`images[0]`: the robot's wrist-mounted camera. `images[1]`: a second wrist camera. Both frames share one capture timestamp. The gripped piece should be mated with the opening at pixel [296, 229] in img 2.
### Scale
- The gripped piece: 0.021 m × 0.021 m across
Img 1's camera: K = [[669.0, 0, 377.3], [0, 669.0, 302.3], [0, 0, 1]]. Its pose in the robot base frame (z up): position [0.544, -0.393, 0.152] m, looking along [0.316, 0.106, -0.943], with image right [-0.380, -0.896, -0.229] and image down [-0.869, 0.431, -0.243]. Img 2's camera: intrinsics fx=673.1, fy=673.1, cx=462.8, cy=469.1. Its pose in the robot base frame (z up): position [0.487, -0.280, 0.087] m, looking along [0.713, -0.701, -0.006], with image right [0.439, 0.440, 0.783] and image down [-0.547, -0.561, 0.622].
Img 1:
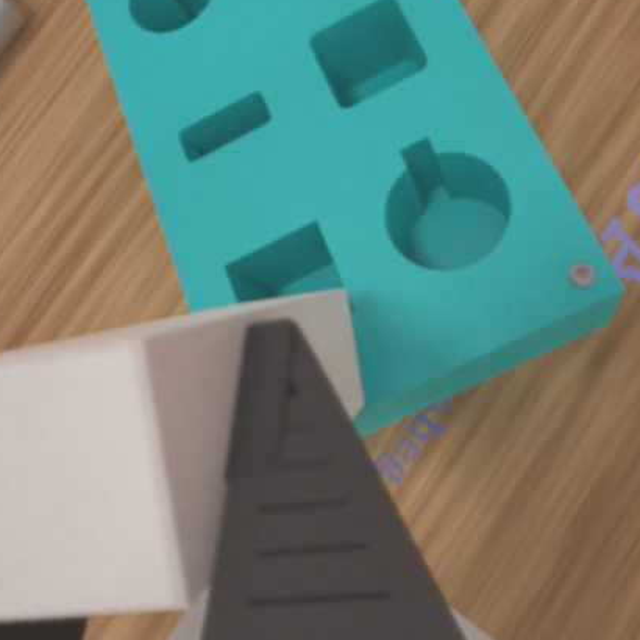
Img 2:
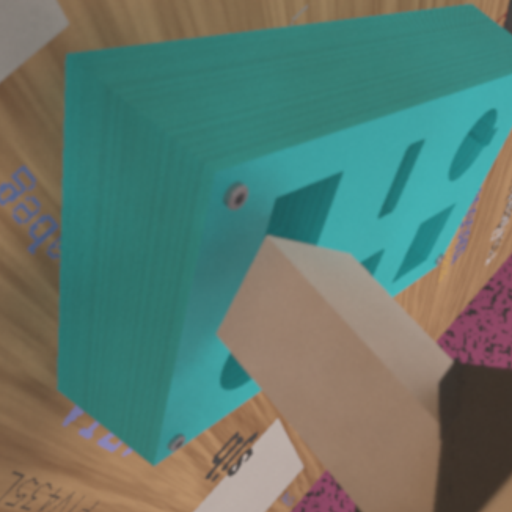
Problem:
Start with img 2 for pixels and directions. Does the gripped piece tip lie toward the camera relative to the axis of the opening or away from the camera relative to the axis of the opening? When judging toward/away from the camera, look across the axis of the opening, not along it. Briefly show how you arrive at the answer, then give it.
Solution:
Img 2: tip at [283, 290], opening at [296, 229]
Img 1: tip at [299, 353], opening at [287, 288]
Let g be the gap along the axis, d the offset away from img 2's camera, and s the offset downward in img 2
s ≈ 10.9 mm
In img 2 it looks 4.2 mm out along the axis: 0.92 g + 0.39 d - 0.02 s = 4.2
In img 1 it looks 8.1 mm across the axis (down is positive): -0.93 d - 0.36 s = 8.1
Solving: g = 10.3 mm, d = -12.9 mm
Answer: Toward
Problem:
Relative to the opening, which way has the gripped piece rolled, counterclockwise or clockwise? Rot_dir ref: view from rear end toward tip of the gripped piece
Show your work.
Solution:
Across its tip, its midline runs from [260, 331] to [307, 246]
Matched to the opening, that would run from [273, 330] to [294, 245]
So it's rolled about 18° clockwise
Answer: Clockwise
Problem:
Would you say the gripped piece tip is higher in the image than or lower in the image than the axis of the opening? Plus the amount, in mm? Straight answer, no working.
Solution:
Lower, 10.9 mm
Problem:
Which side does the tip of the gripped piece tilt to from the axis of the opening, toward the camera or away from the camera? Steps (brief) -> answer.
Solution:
If it were straight, the gripped piece would be seen about 69° from end-on
It's seen about 53° from end-on
Its rear end leans 69 - 53 = 16° toward the camera, so its tip points away from the camera
Answer: Away
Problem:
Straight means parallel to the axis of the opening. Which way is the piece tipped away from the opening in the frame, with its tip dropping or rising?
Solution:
rising
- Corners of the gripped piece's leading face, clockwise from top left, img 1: [240, 307], [343, 291], [360, 400], [257, 412]
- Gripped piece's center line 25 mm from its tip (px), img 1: [249, 379]
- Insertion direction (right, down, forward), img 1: [0.23, 0.24, 0.94]
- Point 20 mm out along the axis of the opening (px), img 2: [373, 290]
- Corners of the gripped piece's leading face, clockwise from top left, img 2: [266, 236], [344, 253], [297, 333], [218, 329]
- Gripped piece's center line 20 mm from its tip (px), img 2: [347, 361]
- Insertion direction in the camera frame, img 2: [-0.78, -0.62, 0.01]
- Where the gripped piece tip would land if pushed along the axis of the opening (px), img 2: [240, 256]
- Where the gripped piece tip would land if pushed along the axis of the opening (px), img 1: [317, 362]
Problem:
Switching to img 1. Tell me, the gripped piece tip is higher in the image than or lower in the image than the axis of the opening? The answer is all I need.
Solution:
Lower
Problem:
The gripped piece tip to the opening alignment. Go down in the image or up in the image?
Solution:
Up
